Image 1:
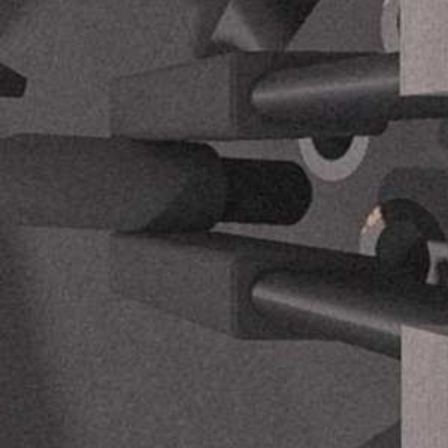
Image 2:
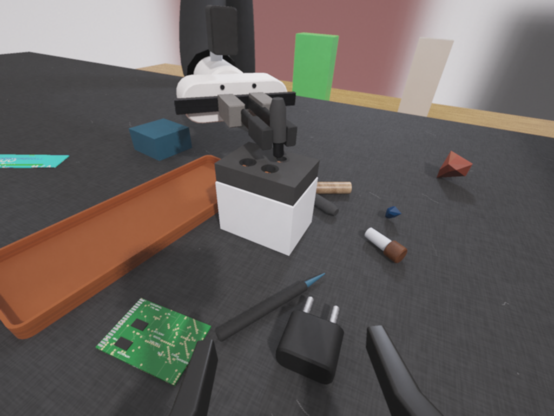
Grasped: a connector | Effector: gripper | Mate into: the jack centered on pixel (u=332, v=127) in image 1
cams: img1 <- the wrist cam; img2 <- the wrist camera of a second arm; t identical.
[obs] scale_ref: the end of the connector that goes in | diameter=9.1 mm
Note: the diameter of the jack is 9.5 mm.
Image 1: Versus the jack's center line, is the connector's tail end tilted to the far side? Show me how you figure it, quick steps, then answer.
If it were straight, the connector would be seen about 57° from end-on
It's seen about 54° from end-on
Its tail end leans 57 - 54 = 3° to the near side, so its tip points to the far side
Answer: no
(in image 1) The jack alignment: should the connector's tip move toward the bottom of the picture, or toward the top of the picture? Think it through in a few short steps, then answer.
Tip at [296, 193], jack at [332, 127]
Gap along the axis ≈ 7.7 mm
Pushed straight in, it lands at [352, 194]
Its miss has a component of 66.4 px toward the bottom of the picture
Scale that way ≈ 7.11 px/mm
Offset = 66.4 / 7.11 = 9.3 mm
Answer: up
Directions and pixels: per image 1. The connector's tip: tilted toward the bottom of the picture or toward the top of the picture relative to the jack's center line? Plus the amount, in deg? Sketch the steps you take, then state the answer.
Tip at [296, 193]
30 mm back along its center line: [84, 182]
If it were straight, that would be at [80, 190]
The difference has a component of 8.0 px toward the top of the picture
At about 7.29 px/mm, that's 8.0 / 7.29 = 1.1 mm
Its tail end leans asin(1.1 / 30) = 2° that way, so its tip points toward the bottom of the picture
Answer: 2° down
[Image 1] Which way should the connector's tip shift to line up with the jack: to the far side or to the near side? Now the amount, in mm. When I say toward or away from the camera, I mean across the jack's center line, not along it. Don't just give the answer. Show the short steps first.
Image 1: tip at [296, 193], jack at [332, 127]
Image 2: tip at [278, 156], jack at [270, 168]
Let g be the gap along the axis, d the offset away from image 1's camera, and s the offset downward in image 1
s ≈ 9.3 mm
In image 1 it looks 3.8 mm out along the axis: 0.83 g + 0.56 d - 0.02 s = 3.8
In image 2 it looks 10.4 mm out along the axis: 0.88 g - 0.43 d + 0.19 s = 10.4
Solving: g = 7.7 mm, d = -4.3 mm
Answer: 4.3 mm to the far side
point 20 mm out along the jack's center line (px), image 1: [192, 125]
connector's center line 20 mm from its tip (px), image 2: [278, 133]
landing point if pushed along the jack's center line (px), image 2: [278, 164]
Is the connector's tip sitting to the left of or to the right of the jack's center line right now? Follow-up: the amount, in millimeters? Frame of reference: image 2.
6.7 mm right
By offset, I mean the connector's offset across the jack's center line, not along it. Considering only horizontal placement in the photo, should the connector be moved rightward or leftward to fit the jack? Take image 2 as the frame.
It should be moved leftward.
